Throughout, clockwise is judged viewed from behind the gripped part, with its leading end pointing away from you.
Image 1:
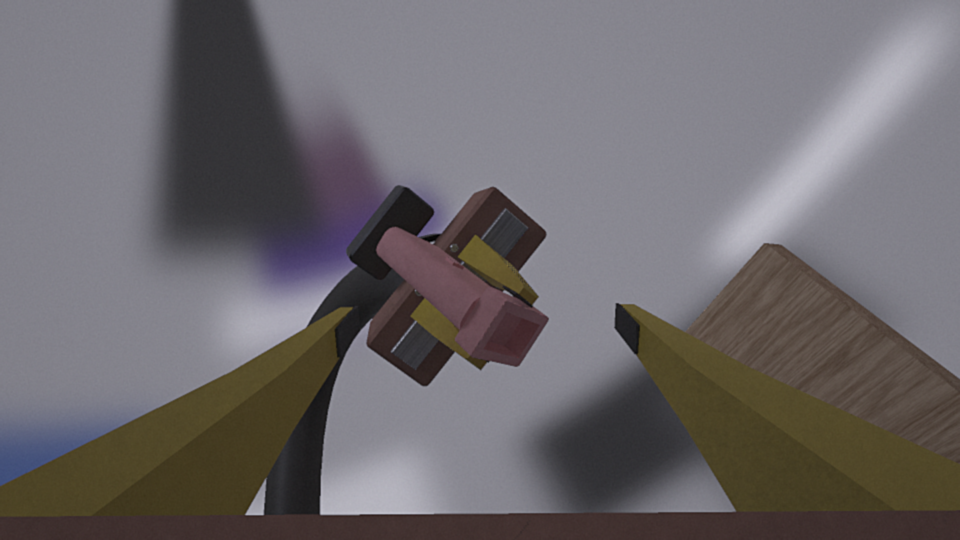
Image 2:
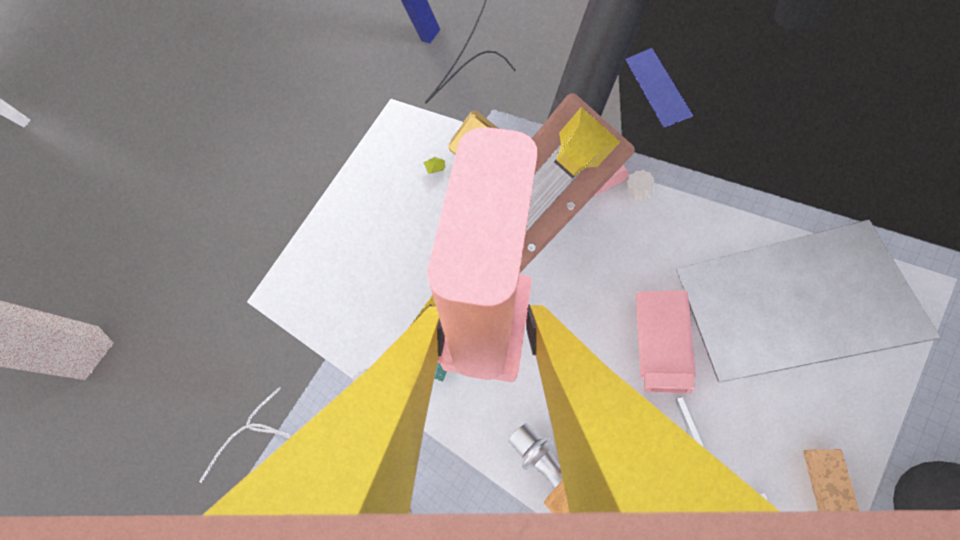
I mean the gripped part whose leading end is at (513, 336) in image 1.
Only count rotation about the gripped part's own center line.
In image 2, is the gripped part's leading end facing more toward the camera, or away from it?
Away
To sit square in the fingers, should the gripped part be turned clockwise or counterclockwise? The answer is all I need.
Counterclockwise
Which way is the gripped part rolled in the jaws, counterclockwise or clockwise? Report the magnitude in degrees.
10 deg clockwise
